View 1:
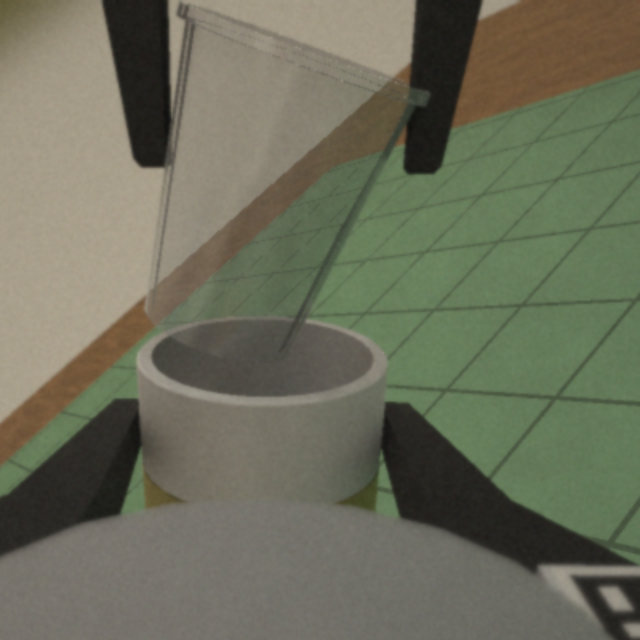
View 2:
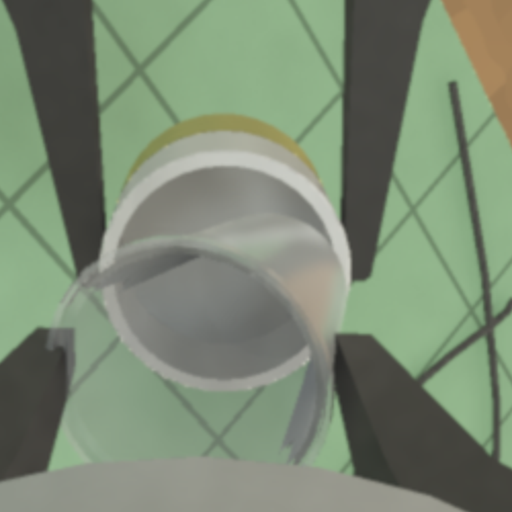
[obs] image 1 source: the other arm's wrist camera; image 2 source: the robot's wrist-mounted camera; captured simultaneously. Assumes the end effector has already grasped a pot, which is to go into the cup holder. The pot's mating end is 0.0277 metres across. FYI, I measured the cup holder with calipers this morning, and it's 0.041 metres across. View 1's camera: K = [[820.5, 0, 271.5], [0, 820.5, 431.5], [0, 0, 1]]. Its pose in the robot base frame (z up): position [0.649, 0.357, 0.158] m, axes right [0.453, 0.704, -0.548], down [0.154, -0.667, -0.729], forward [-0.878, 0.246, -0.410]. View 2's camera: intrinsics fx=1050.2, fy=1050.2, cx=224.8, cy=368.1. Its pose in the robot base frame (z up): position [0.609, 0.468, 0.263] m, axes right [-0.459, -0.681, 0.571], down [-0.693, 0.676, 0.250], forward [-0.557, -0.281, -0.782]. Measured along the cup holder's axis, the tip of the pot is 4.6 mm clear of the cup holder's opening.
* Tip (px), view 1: [218, 327]
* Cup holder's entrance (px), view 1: [262, 353]
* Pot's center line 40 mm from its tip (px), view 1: [288, 106]
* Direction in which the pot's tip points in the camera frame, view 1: [-0.31, 0.84, 0.43]
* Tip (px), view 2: [270, 289]
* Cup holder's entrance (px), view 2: [225, 276]
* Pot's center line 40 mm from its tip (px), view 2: [203, 363]
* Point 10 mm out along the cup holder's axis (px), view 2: [225, 293]
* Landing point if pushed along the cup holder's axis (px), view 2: [269, 281]
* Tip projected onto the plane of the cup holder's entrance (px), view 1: [218, 350]

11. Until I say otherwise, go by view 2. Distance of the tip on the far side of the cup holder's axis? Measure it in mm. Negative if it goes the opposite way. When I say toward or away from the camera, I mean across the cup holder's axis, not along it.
1.8

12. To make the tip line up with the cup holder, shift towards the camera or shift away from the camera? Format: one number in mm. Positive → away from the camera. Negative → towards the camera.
-1.8

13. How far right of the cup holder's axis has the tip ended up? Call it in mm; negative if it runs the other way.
8.0

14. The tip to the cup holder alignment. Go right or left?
Left

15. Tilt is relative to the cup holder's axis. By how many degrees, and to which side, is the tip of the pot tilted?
17° to the right

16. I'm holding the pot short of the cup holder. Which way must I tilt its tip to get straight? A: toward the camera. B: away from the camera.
A

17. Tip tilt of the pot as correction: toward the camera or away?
As correction, the tip should be tilted 3° toward the camera.
